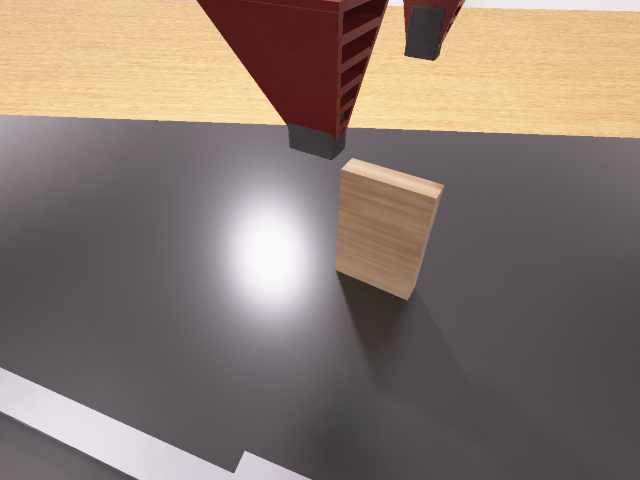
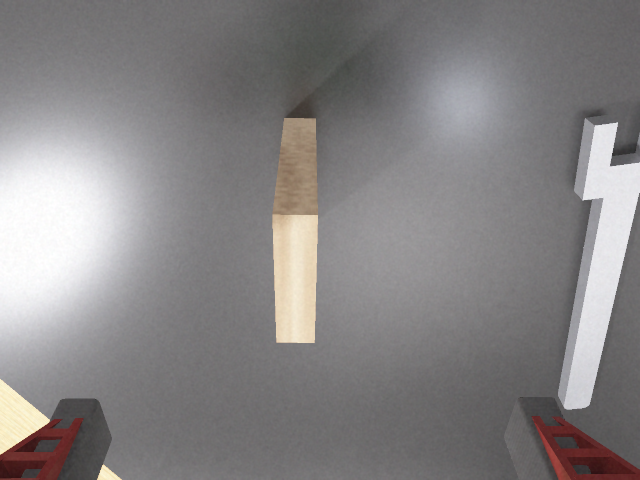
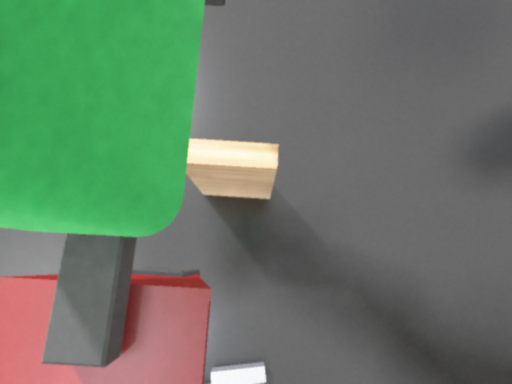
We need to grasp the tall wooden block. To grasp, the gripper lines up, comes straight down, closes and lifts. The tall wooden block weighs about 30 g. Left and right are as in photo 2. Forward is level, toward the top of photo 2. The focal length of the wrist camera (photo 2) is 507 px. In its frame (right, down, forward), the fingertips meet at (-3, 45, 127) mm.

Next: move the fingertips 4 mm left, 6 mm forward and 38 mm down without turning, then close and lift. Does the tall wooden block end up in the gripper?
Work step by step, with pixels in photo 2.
Open fingertips: (131, 300) and (461, 300)
Their height above the table: 82 mm
Way in: clear.
Between the pads: nothing. They close 4 mm short of it.
Answer: No
